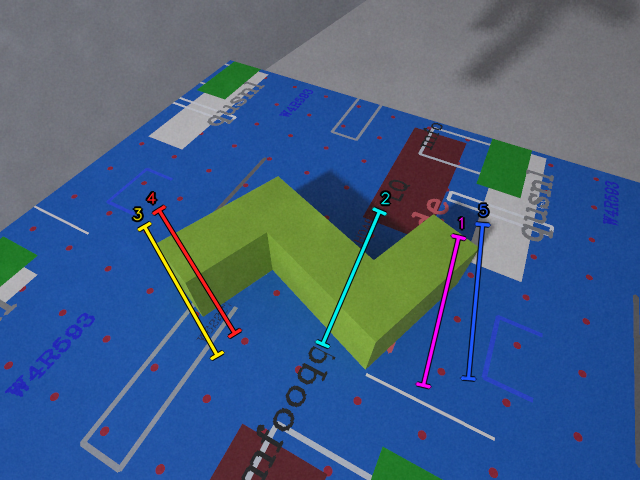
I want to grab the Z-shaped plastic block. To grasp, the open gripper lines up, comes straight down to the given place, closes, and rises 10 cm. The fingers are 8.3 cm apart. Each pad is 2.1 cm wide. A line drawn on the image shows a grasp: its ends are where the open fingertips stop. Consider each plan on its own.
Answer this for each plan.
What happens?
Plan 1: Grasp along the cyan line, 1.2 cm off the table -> It's held firmly, and lifts cleanly.
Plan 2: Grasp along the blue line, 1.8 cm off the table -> It slips out as the fingers close.
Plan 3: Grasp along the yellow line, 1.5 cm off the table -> It's held firmly, and lifts cleanly.
